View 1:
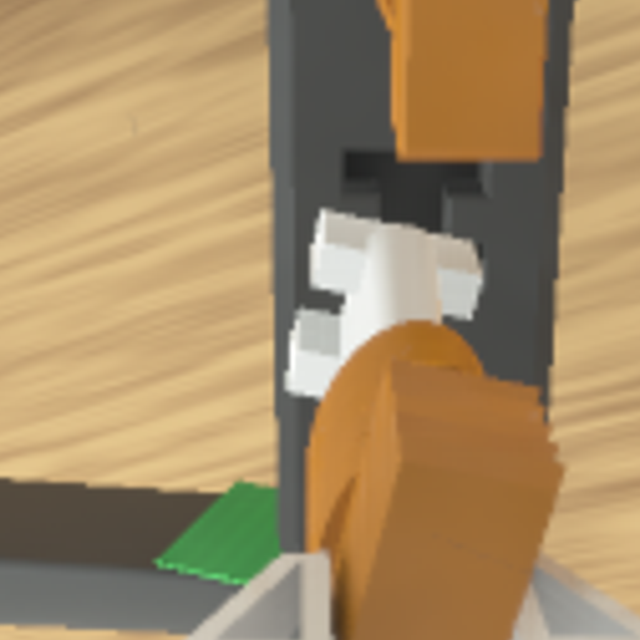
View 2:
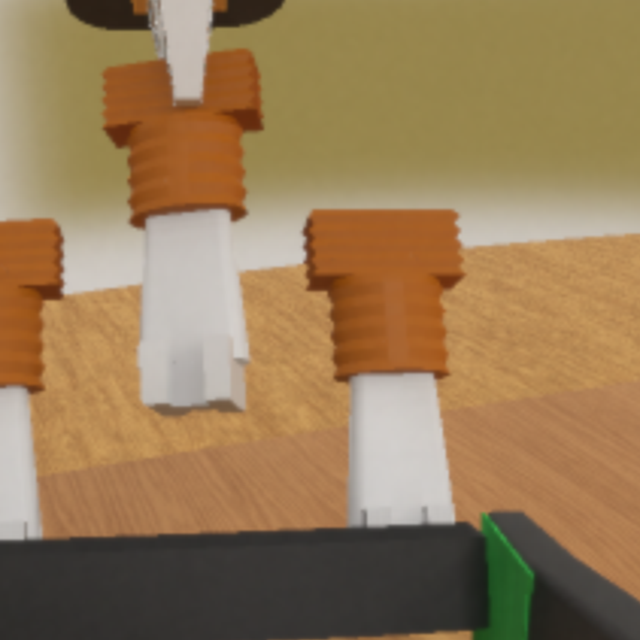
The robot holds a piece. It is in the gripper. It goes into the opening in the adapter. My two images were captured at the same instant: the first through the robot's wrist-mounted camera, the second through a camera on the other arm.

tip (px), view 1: x=379, y=294
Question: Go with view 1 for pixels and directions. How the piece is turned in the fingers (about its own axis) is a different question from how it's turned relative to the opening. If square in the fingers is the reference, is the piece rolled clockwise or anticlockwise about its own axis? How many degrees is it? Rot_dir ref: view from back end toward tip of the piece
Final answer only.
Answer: clockwise, 13 deg
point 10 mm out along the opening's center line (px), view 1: x=421, y=252
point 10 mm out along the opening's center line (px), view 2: x=192, y=472
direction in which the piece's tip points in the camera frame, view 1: [-0.03, -0.41, 0.91]
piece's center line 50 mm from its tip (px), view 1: x=415, y=584
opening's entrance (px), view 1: x=414, y=220
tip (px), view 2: x=195, y=408
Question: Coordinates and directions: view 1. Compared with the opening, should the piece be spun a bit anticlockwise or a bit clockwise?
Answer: anticlockwise
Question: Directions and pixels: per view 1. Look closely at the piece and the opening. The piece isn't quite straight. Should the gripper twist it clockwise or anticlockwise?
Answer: anticlockwise
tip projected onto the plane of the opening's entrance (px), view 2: x=200, y=535
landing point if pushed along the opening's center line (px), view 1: x=370, y=227
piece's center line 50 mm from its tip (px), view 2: x=183, y=111
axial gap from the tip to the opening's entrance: 19.5 mm
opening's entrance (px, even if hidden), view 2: x=195, y=536
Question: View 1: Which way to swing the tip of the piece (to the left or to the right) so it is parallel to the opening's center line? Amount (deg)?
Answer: 0 deg
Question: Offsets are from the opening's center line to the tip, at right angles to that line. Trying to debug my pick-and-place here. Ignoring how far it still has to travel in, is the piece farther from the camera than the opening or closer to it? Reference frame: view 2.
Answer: Closer
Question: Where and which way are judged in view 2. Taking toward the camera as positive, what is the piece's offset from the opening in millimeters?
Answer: 4.4 mm
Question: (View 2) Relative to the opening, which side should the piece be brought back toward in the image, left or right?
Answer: Left
